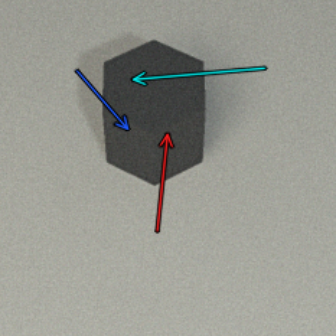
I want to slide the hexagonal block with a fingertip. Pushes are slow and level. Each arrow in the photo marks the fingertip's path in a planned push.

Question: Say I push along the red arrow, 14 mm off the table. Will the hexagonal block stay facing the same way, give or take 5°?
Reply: No
